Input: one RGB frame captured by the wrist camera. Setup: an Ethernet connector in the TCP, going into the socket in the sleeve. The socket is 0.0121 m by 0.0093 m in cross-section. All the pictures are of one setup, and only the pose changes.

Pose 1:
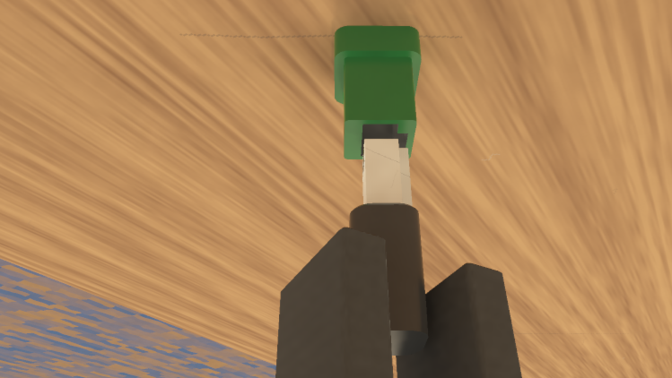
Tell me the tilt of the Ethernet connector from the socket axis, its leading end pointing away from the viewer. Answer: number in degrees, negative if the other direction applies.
0
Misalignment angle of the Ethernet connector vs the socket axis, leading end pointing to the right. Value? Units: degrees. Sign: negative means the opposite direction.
0
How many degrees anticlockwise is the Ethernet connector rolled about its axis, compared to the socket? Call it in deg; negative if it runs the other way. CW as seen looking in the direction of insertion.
0

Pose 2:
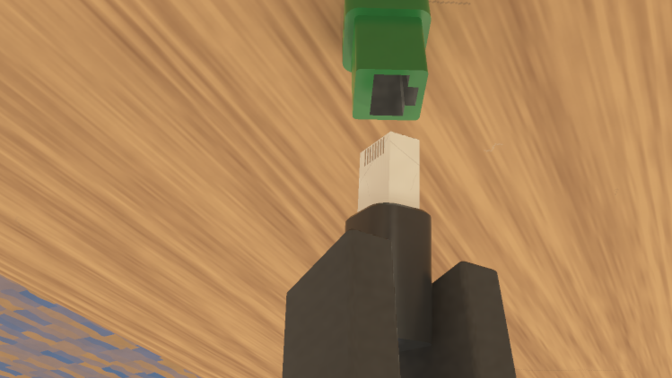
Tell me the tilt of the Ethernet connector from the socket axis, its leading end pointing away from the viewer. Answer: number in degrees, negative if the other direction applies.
-13
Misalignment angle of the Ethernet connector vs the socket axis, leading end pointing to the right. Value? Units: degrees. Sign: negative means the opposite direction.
5
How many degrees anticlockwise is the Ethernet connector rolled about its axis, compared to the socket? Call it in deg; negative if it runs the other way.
-26

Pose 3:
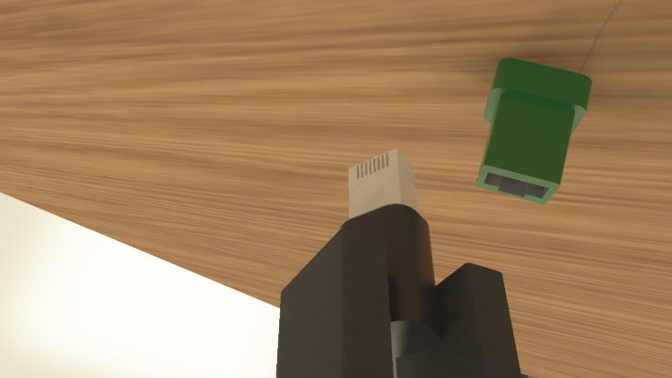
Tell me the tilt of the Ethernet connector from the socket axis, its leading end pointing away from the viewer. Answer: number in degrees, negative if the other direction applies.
21
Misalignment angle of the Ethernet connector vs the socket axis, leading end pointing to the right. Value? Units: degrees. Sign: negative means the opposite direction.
-18
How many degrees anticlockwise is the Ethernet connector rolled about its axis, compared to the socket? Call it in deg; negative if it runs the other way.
33

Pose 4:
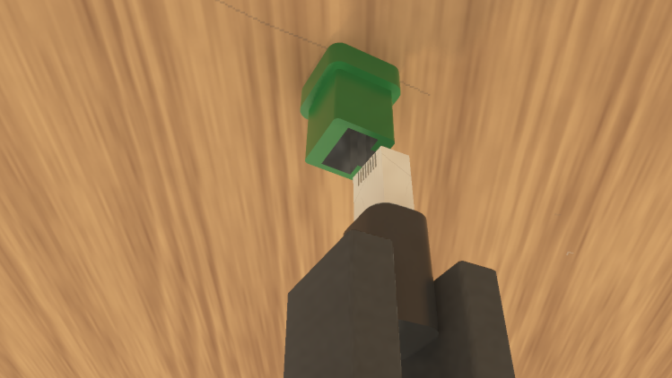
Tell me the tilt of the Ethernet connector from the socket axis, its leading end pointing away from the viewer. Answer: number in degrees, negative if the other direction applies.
-5
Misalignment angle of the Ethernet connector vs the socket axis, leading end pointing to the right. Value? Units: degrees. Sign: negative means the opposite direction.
-1
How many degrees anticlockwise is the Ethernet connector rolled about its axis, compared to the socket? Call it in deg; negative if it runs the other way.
0

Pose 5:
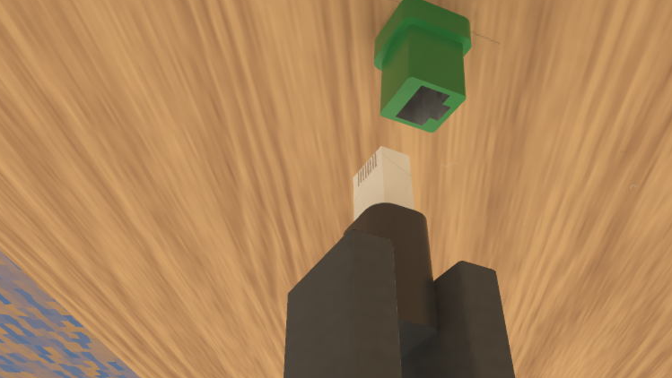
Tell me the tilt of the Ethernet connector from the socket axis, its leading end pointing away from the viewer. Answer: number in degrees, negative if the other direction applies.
4
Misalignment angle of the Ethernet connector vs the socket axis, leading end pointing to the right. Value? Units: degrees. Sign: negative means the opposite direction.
-4
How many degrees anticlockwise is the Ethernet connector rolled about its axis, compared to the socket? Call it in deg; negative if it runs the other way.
-4
